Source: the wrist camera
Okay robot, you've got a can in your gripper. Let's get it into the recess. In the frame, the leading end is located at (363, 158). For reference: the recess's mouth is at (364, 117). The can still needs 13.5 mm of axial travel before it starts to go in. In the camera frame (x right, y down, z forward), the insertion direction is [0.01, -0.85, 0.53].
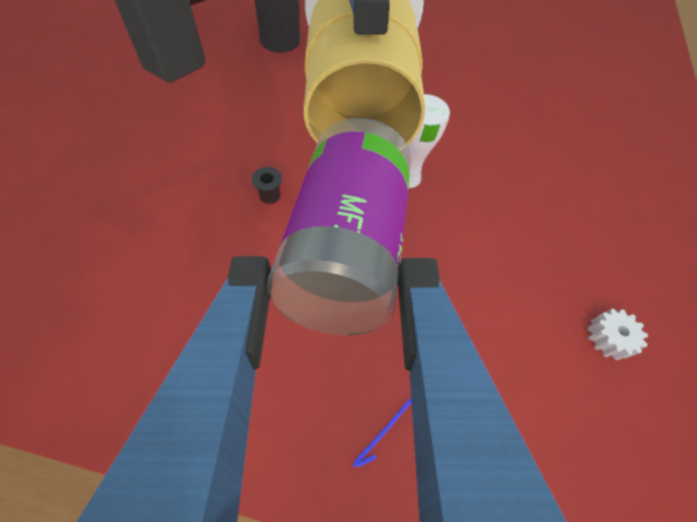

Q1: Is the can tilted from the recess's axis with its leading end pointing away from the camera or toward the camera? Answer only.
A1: Away
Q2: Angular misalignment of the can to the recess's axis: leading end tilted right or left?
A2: Right
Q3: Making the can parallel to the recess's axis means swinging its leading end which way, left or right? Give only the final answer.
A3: Left
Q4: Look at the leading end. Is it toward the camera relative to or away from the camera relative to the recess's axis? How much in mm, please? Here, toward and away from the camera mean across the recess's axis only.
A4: Away, 8.7 mm
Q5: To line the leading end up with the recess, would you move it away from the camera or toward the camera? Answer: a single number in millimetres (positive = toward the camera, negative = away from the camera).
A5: 8.7
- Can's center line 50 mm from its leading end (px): (340, 255)
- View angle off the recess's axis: 38°
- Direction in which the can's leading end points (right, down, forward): [0.17, -0.78, 0.61]
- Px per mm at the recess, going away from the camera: 2.1
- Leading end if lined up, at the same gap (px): (364, 140)
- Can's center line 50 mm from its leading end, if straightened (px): (365, 265)
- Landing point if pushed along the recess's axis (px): (363, 135)
